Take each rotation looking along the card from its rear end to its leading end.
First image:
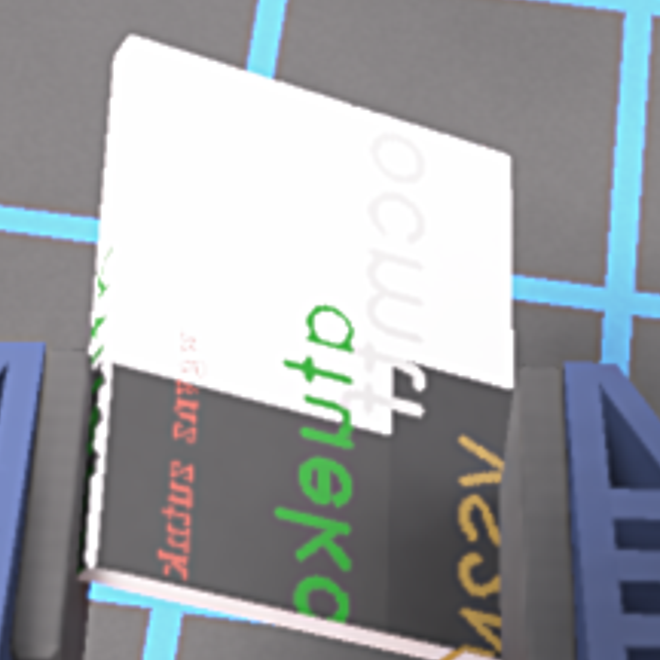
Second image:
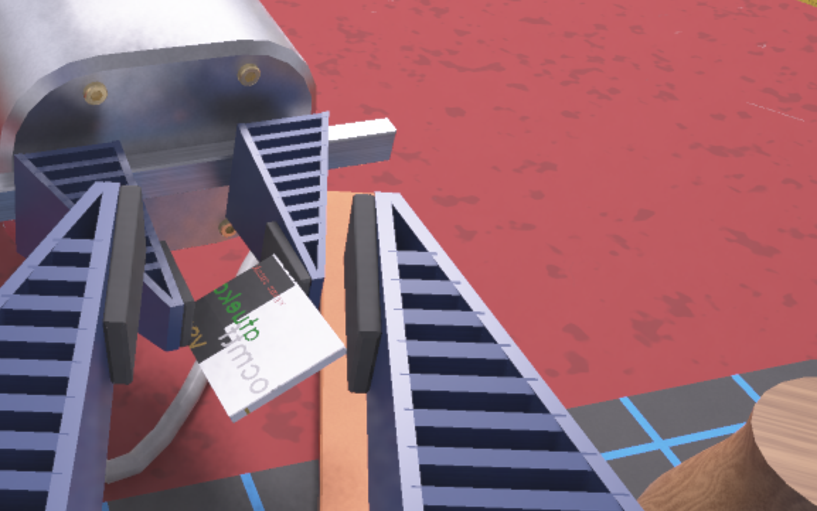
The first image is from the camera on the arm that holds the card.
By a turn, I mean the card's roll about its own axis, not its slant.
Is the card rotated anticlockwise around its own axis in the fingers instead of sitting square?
No

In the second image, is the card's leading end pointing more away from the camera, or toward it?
Toward
